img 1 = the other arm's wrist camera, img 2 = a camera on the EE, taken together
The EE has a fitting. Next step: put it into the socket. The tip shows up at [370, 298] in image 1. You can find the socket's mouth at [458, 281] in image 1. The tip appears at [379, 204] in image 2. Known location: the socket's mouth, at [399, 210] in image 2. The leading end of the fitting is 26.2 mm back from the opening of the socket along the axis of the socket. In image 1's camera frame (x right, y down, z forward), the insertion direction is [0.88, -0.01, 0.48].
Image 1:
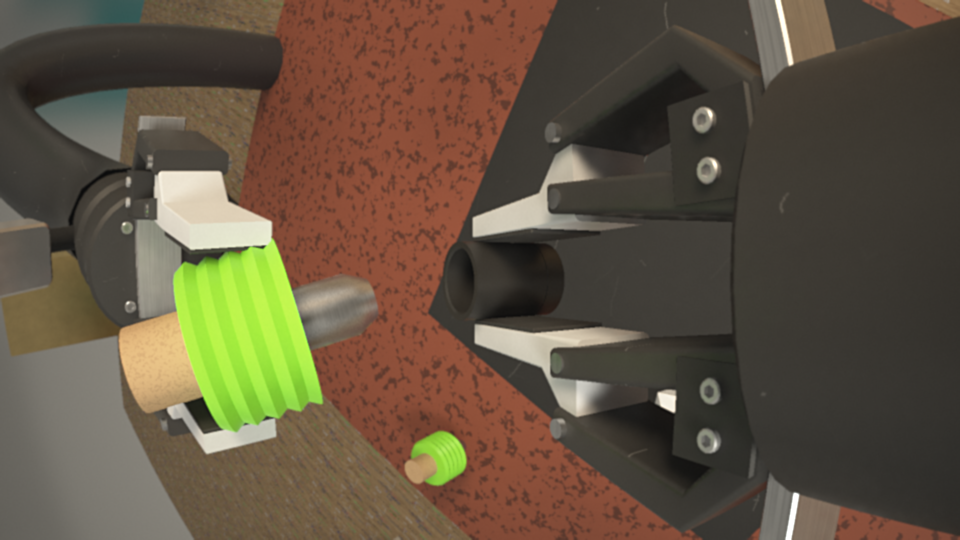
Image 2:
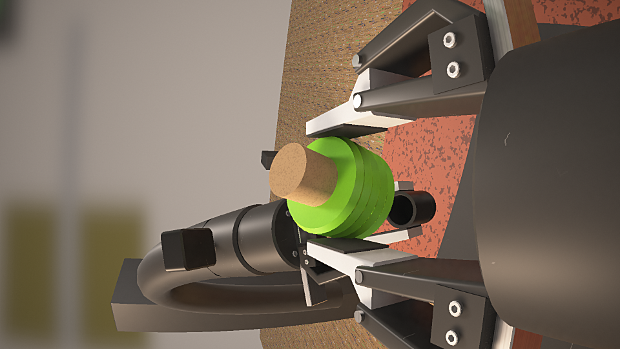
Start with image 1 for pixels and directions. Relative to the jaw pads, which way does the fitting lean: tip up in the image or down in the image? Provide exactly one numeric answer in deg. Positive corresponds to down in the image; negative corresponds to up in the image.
-15

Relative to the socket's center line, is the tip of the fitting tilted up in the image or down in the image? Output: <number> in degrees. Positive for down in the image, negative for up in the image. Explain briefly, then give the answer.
Tip at [370, 298]
50 mm back along its center line: [199, 350]
If it were straight, that would be at [190, 302]
The difference has a component of 48.9 px down in the image
At about 3.82 px/mm, that's 48.9 / 3.82 = 12.8 mm
Its back end leans asin(12.8 / 50) = 15° that way, so its tip points up in the image
Final answer: -15

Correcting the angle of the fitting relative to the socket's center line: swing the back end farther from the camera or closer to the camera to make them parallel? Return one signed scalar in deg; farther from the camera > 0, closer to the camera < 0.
-3

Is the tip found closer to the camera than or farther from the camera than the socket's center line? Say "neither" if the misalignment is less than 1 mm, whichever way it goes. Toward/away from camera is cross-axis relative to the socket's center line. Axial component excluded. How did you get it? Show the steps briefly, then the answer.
Image 1: tip at [370, 298], socket at [458, 281]
Image 2: tip at [379, 204], socket at [399, 210]
Let g be the gap along the axis, d the offset away from image 1's camera, and s the offset downward in image 1
s ≈ 4.3 mm
In image 1 it looks 24.9 mm out along the axis: 0.9 g + 0.44 d - 0.01 s = 24.9
In image 2 it looks 10.8 mm out along the axis: 0.51 g - 0.86 d + 0.09 s = 10.8
Solving: g = 26.1 mm, d = 3.4 mm
Final answer: farther

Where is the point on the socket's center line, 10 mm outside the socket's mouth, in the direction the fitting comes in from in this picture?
[427, 281]

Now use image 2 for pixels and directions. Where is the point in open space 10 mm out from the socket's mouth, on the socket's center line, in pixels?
[391, 211]

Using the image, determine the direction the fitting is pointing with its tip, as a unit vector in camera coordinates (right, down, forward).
[0.70, 0.28, 0.65]

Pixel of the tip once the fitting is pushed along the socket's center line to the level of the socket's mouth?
[402, 202]

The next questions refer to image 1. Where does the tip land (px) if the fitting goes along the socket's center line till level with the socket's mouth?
[454, 295]

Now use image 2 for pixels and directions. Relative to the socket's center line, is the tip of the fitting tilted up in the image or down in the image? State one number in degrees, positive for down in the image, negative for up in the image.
+15

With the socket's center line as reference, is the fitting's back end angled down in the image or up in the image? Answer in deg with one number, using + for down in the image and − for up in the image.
-15
